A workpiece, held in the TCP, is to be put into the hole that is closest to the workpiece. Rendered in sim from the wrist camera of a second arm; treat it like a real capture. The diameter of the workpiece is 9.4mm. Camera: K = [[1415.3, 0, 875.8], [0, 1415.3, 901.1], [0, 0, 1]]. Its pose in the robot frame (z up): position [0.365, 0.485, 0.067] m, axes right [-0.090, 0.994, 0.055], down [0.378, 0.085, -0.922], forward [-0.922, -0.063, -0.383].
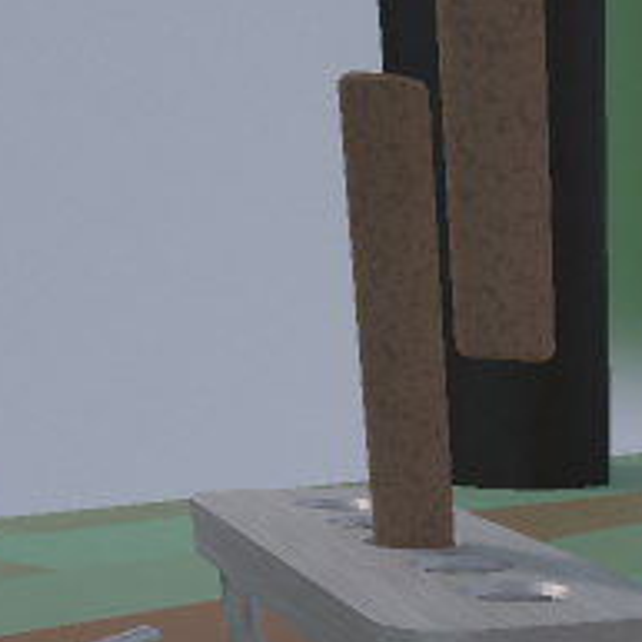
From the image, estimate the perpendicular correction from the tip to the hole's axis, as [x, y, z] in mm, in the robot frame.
[-0.2, 0.1, 0.0]
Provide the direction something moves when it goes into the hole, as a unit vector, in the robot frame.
[0.00, 0.00, -1.00]
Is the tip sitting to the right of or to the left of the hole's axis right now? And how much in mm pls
0 mm
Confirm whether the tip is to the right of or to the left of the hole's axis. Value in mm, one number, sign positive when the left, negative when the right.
0
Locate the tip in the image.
(505, 357)
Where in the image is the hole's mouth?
(516, 591)
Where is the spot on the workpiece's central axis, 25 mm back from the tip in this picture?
(493, 61)
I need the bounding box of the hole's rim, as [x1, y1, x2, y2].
[468, 582, 565, 600]
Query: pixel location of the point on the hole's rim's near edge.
(517, 600)
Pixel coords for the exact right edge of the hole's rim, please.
(565, 592)
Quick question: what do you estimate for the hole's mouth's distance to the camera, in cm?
15.4 cm
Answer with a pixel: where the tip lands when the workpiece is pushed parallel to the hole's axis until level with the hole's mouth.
(515, 591)
